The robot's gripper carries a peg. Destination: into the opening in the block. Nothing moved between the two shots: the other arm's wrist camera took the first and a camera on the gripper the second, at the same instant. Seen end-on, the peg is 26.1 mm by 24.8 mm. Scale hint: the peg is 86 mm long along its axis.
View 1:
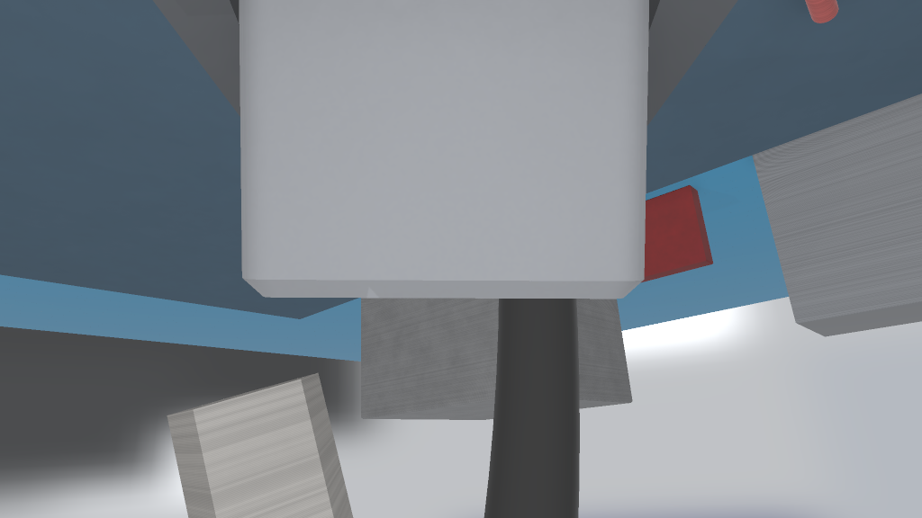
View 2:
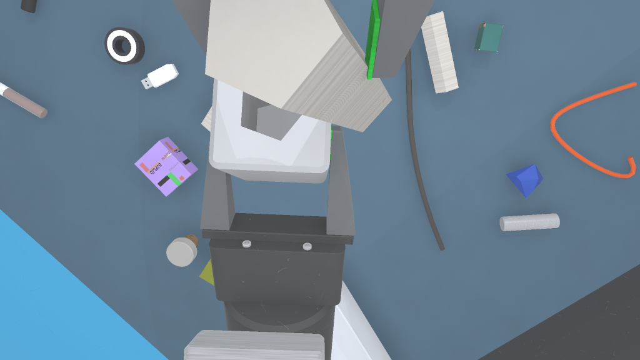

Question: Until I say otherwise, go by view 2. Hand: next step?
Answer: Tilt the peg's tail end 16 degrees right and 8 degrees up in the image, pivoting on its tip. Turn it 5 degrees counterclockwise, as seen from its tail end. Shift the peg 35 mm left and 2 mm up in the image. Then guide it straight in.
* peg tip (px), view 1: [247, 393]
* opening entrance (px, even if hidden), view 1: [446, 282]
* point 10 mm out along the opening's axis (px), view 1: [446, 339]
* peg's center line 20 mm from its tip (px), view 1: [273, 508]
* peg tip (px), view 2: [355, 97]
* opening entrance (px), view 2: [271, 106]
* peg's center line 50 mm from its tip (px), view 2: [321, 71]
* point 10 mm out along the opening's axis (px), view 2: [268, 99]
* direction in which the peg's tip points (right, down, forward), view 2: [0.27, -0.07, 0.96]
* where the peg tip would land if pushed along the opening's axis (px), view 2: [351, 110]
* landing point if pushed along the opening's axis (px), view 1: [245, 281]
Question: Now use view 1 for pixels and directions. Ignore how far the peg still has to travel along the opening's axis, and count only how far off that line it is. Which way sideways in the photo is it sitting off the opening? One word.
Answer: left
